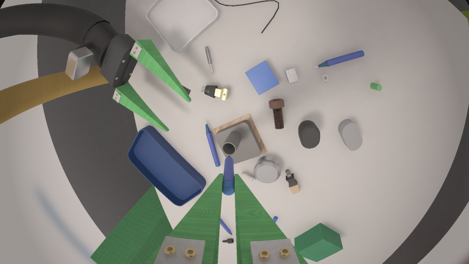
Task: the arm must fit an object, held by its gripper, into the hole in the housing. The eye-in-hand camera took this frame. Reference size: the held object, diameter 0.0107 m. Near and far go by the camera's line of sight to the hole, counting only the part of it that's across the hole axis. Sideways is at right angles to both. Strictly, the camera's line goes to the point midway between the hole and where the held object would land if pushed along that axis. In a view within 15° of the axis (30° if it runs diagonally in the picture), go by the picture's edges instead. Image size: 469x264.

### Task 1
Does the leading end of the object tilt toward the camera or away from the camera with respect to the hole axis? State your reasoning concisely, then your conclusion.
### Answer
Leading end at [229, 155]
50 mm back along its center line: [228, 169]
If it were straight, that would be at [218, 176]
The difference has a component of 9.8 px toward the camera
At about 0.7 px/mm, that's 9.8 / 0.7 = 14.0 mm
Its back end leans asin(14.0 / 50) = 16° that way, so its leading end points away from the camera
Answer: away

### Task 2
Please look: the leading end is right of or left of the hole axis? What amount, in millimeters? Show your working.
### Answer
Leading end at [229, 155], hole at [228, 149]
Gap along the axis ≈ 16.8 mm
Pushed straight in, it lands at [232, 149]
Its miss has a component of 3.1 px right
Scale that way ≈ 0.68 px/mm
Offset = 3.1 / 0.68 = 4.6 mm
Answer: right, 4.6 mm

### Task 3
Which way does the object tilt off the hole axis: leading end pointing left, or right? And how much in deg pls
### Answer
left, 7°
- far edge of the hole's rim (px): [226, 153]
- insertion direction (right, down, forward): [0.21, -0.39, 0.90]
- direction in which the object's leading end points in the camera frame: [-0.03, -0.21, 0.98]
